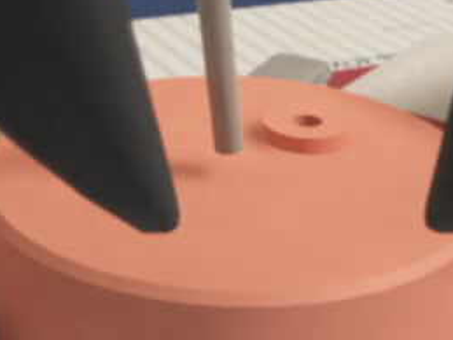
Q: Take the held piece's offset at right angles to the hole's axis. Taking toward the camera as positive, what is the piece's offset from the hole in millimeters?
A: 22 mm
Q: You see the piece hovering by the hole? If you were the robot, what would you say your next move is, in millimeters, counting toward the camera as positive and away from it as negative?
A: -22 mm
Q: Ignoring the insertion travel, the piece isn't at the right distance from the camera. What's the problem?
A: It's too close to the camera.
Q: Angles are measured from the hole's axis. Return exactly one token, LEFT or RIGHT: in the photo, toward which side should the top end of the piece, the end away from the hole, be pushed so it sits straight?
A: RIGHT
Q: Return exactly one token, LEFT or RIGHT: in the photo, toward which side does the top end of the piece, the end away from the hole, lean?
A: LEFT
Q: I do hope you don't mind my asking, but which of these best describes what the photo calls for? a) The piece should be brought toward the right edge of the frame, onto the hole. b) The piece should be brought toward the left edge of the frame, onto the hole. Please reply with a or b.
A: a
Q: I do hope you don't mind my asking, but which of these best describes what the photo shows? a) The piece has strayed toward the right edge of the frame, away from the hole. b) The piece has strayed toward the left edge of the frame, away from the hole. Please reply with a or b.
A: b
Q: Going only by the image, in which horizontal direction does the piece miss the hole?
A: Leftward
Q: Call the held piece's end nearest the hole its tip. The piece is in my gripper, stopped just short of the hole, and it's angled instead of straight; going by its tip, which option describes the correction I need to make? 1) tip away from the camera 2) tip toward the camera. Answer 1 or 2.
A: 2
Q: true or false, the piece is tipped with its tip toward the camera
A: false
